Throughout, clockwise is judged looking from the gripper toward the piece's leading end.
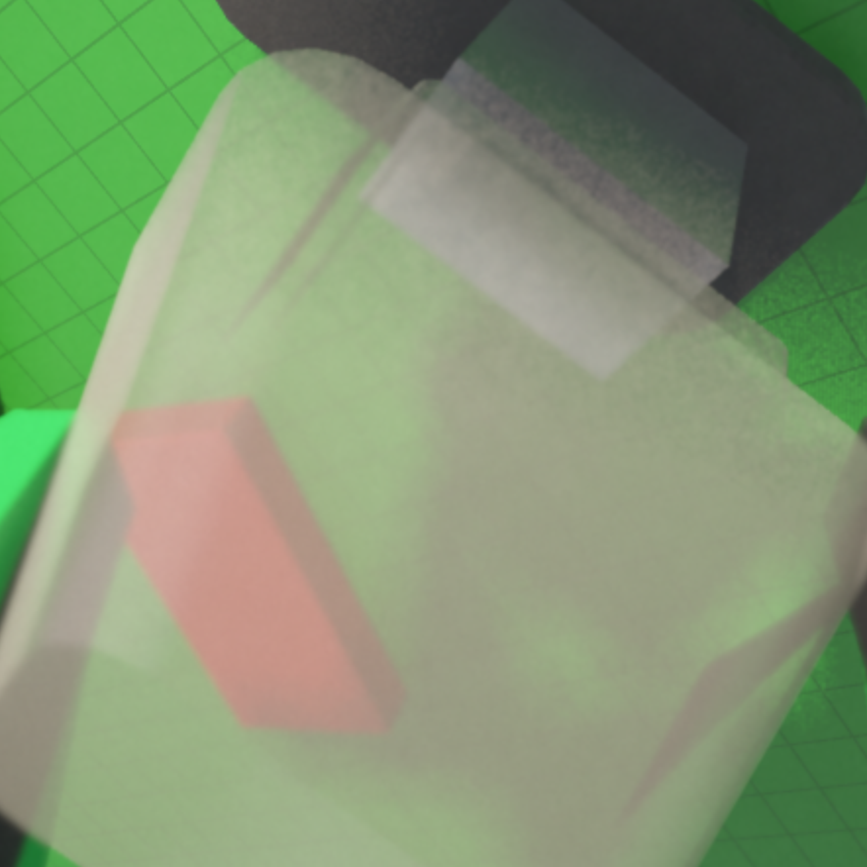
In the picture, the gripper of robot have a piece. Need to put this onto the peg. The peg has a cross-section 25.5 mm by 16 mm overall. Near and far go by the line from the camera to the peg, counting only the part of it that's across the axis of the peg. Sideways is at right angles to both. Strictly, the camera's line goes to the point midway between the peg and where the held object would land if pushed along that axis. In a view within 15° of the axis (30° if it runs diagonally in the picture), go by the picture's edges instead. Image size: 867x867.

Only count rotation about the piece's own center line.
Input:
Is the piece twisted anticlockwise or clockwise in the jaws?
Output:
Clockwise
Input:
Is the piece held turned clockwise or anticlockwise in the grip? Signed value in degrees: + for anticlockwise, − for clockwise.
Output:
-33
